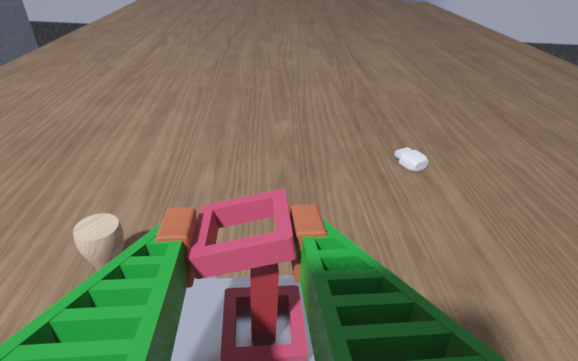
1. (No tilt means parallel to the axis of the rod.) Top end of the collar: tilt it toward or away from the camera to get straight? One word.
toward

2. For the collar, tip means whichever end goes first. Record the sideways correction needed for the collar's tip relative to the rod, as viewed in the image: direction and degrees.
Left, 13°

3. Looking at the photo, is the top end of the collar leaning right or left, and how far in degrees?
Left, 13°

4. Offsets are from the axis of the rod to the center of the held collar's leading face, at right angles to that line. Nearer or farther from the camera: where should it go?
nearer

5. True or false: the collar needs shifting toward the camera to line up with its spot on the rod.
True

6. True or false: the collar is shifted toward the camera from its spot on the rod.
False

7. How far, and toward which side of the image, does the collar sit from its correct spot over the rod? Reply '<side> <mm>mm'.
left 4.6mm

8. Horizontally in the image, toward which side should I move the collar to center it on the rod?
The right.

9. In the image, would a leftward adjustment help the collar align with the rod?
No
